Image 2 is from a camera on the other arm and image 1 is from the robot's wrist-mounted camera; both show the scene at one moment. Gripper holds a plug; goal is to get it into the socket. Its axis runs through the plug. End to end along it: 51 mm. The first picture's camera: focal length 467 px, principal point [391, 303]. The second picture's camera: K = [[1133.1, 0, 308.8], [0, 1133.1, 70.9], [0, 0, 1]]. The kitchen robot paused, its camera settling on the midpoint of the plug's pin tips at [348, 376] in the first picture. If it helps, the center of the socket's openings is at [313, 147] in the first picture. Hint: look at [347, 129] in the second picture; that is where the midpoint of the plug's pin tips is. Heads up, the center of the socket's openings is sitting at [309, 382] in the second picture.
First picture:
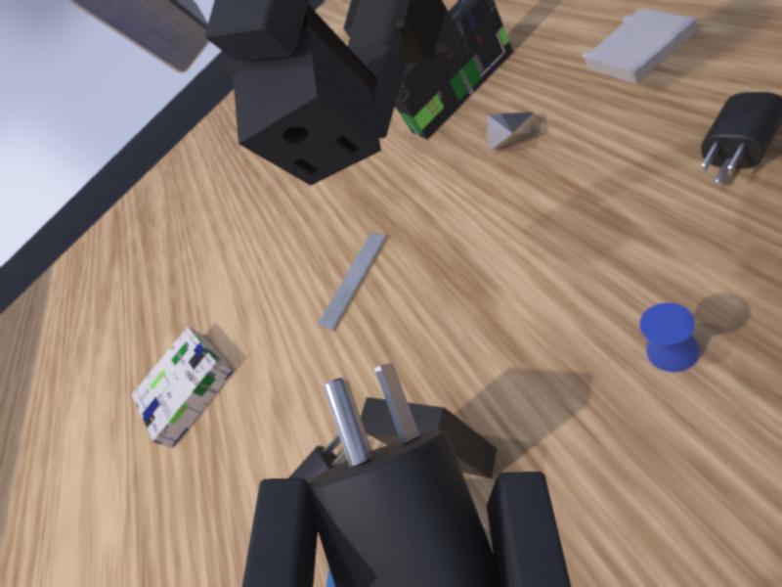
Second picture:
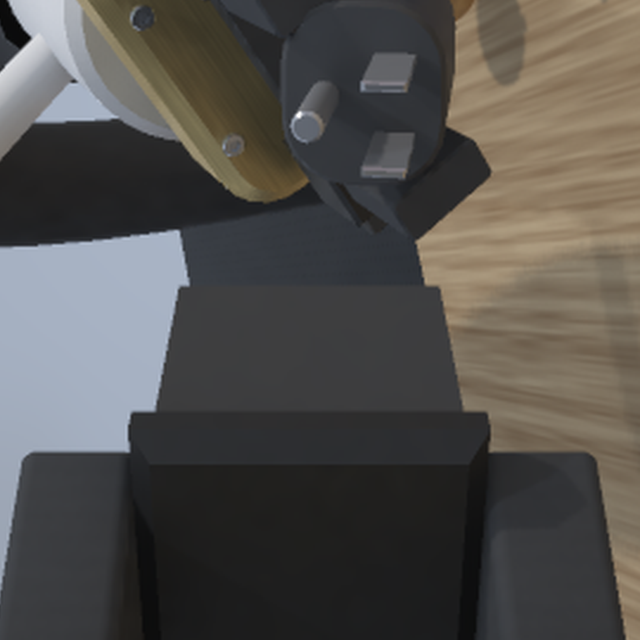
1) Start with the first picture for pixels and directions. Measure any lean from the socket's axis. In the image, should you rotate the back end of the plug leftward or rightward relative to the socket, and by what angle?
Leftward, 11°
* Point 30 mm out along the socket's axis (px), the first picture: [329, 266]
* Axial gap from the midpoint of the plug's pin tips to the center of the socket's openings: 53.2 mm
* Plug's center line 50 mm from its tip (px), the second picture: [383, 47]
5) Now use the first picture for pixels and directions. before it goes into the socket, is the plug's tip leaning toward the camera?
yes
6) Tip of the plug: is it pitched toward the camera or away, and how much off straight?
Toward, 4°
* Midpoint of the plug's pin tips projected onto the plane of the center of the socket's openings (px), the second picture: [364, 360]
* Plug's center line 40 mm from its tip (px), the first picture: [414, 567]
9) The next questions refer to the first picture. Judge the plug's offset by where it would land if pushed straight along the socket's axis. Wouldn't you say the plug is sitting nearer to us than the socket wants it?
No
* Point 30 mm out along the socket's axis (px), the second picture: [309, 229]
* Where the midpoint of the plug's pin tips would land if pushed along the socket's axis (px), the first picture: [319, 161]
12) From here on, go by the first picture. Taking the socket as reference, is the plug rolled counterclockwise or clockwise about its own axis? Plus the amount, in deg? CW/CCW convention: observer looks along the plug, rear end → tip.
Clockwise, 1 degree
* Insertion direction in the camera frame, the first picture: [-0.16, -0.95, 0.27]
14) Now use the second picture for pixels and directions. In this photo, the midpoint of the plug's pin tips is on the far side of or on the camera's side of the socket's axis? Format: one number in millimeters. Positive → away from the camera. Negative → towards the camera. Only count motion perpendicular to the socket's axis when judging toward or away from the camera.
-2.5
